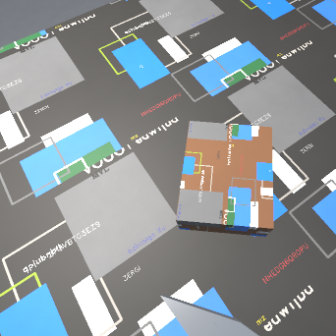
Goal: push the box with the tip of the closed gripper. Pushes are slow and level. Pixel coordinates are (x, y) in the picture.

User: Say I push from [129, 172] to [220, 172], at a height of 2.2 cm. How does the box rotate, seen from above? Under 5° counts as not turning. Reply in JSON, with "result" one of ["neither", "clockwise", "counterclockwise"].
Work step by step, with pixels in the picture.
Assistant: In the picture, it goes mostly right.
The center of mass is at [226, 177]. Projected to the push's height, it's at [227, 172].
The push's line passes through the center of mass.
Pushing right, through the center of mass, slides it with almost no turn.
Answer: {"result": "neither"}
